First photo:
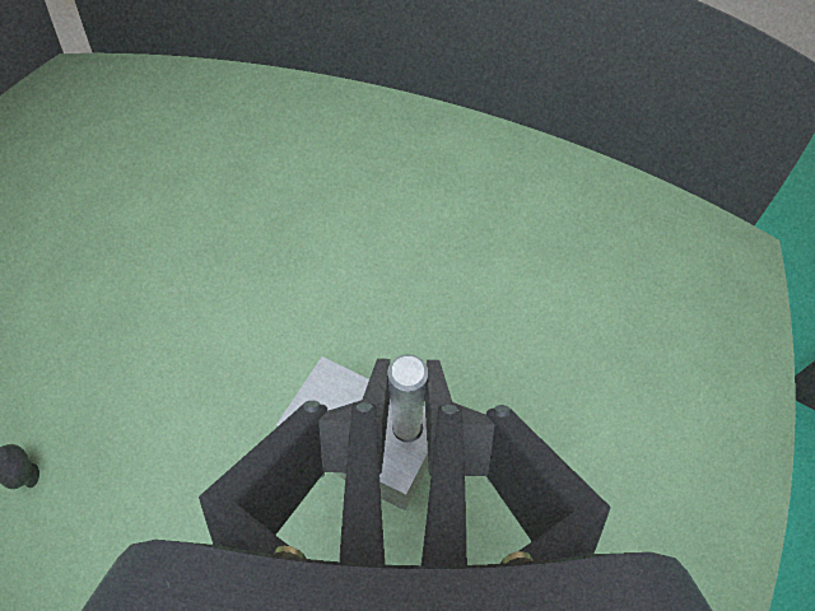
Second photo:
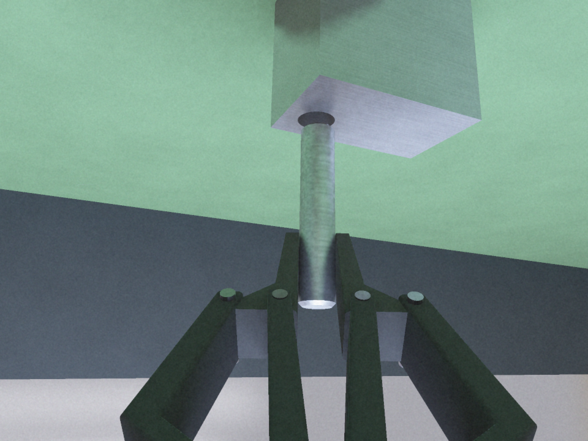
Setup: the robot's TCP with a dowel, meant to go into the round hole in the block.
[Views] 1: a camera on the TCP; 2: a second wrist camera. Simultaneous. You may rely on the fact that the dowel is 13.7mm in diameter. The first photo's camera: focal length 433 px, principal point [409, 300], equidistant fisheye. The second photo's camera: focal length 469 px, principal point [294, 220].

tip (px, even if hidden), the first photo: [406, 427]
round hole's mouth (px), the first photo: [407, 427]
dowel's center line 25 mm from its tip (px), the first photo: [406, 412]
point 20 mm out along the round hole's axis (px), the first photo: [408, 414]
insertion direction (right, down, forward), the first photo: [-0.02, 0.57, 0.82]
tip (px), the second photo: [317, 128]
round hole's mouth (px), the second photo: [316, 120]
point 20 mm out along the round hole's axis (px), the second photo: [315, 165]
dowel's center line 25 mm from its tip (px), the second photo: [317, 185]
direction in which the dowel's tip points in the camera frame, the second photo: [0.02, -0.95, 0.31]
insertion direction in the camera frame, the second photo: [0.02, -0.97, 0.26]
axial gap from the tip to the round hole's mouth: 4.2 mm
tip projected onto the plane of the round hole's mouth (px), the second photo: [317, 119]
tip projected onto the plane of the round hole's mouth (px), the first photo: [406, 429]
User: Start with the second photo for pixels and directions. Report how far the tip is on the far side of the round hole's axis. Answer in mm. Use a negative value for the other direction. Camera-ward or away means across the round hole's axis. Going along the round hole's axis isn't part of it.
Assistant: -0.9
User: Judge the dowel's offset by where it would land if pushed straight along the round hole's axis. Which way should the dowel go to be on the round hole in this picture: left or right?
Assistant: left
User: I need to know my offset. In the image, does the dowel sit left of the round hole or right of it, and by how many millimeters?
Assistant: Right of it, 0.7 mm
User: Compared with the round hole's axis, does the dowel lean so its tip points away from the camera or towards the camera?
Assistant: away
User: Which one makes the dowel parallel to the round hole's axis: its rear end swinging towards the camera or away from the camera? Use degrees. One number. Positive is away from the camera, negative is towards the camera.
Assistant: 3.1
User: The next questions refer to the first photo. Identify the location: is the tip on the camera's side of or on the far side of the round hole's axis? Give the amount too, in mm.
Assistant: 0.9 mm to the camera's side
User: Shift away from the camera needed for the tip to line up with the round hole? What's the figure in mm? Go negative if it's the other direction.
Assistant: 0.9
